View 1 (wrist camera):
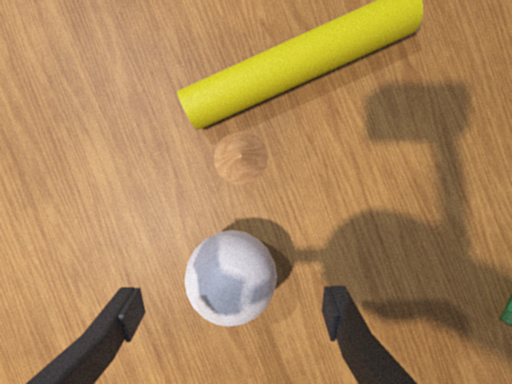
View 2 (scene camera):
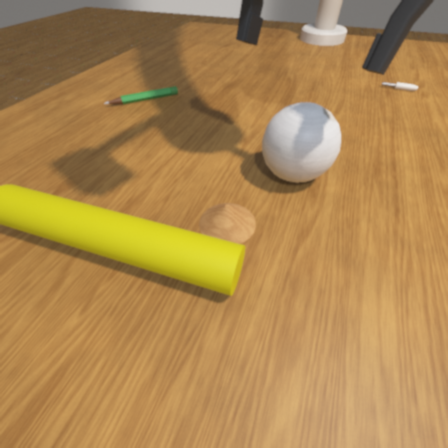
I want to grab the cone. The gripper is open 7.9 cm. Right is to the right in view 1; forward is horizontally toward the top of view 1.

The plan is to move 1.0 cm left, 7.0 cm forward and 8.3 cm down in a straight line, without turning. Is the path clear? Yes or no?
Yes
